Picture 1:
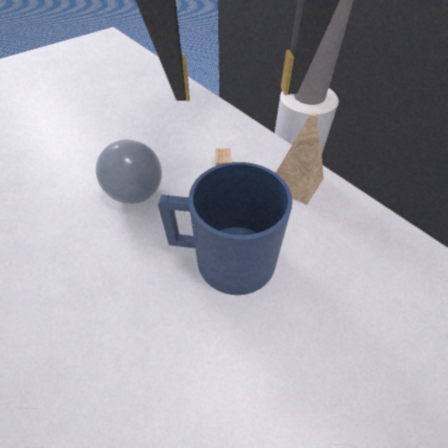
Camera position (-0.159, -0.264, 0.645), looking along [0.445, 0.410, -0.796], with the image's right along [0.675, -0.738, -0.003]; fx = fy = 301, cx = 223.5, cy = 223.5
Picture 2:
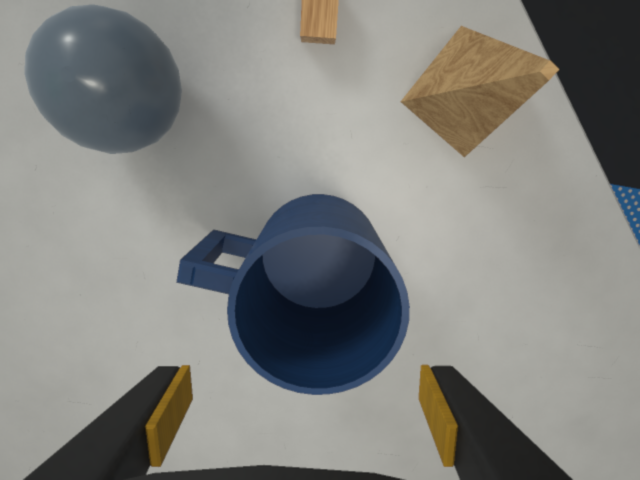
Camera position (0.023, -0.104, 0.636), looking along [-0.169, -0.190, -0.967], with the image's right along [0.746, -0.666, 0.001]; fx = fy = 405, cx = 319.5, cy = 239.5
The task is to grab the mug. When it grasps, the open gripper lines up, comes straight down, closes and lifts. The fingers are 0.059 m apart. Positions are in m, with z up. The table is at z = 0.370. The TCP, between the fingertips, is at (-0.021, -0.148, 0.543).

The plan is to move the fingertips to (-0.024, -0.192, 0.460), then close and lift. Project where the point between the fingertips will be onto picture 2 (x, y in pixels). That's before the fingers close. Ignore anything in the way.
(368, 342)

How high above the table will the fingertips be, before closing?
0.090 m

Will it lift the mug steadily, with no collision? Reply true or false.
true
